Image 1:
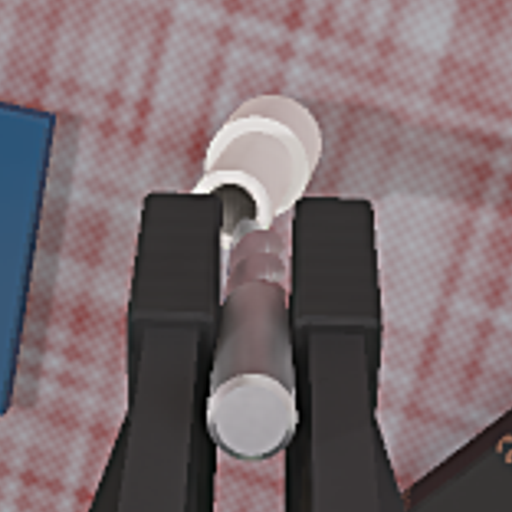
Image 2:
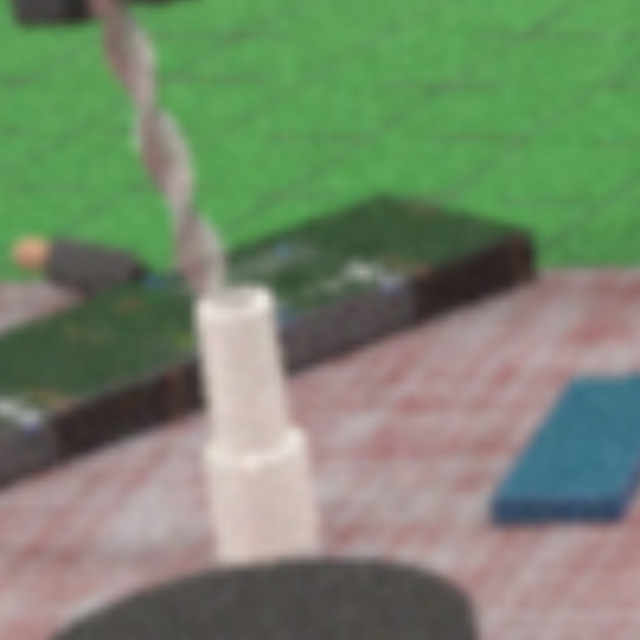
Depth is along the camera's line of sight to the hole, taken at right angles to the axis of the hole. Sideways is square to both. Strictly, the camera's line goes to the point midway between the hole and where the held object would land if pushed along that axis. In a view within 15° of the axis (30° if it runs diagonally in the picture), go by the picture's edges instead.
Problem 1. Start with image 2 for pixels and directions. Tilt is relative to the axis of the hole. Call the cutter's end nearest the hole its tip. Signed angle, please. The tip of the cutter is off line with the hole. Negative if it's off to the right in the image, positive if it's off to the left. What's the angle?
-10°
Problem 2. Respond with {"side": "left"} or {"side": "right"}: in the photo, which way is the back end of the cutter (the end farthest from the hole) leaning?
{"side": "left"}
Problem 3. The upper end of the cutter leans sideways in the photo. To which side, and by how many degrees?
Left, 10°
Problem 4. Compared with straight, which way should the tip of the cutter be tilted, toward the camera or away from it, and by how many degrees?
Toward the camera, 6°
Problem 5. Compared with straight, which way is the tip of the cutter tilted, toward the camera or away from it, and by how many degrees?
Away from the camera, 6°
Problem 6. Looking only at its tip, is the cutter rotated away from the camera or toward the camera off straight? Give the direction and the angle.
Away from the camera, 6°
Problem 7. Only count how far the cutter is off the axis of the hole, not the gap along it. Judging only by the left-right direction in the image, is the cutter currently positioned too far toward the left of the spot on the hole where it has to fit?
Yes
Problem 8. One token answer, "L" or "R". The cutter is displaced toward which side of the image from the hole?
L
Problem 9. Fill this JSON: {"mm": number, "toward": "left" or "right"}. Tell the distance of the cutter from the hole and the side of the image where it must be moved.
{"mm": 3, "toward": "right"}
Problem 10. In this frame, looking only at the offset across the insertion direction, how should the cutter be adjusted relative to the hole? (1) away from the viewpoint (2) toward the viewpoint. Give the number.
2
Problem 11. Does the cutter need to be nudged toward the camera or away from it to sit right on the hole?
Toward it
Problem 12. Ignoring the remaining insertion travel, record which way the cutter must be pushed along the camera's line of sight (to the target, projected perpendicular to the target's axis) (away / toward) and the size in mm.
Toward, 4 mm
